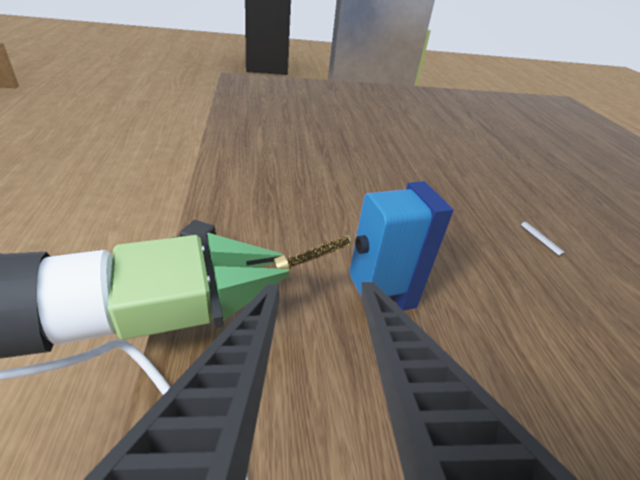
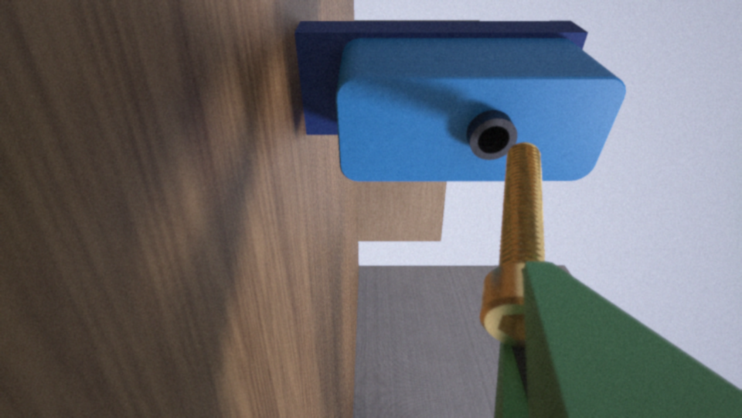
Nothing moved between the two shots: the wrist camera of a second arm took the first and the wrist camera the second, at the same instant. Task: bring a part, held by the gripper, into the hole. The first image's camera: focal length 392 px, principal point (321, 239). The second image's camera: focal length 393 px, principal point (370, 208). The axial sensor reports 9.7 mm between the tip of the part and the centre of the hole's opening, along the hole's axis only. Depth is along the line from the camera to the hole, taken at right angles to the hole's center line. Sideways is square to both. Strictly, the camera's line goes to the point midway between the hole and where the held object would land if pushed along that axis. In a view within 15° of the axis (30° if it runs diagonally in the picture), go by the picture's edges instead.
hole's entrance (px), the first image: (358, 245)
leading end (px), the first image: (349, 239)
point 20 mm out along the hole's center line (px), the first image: (336, 248)
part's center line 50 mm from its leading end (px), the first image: (292, 261)
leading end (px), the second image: (523, 155)
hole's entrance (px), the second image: (493, 140)
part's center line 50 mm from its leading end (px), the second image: (521, 273)
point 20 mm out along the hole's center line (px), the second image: (510, 174)
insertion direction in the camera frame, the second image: [0.00, -0.64, 0.77]
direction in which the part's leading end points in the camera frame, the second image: [0.29, -0.62, 0.73]
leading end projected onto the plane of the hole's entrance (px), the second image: (514, 139)
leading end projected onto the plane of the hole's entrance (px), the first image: (360, 238)

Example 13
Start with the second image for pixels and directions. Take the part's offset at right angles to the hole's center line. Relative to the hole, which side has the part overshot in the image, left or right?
Right

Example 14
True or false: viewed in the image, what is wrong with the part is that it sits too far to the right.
True

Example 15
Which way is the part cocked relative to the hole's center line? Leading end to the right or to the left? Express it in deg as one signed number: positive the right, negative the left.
14.5

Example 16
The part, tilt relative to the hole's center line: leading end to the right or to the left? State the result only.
right

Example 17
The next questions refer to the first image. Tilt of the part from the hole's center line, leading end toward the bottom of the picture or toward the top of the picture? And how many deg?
up, 13.1°

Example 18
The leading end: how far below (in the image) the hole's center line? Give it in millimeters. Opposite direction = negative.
-5

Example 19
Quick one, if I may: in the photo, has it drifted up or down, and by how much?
Up, 5 mm
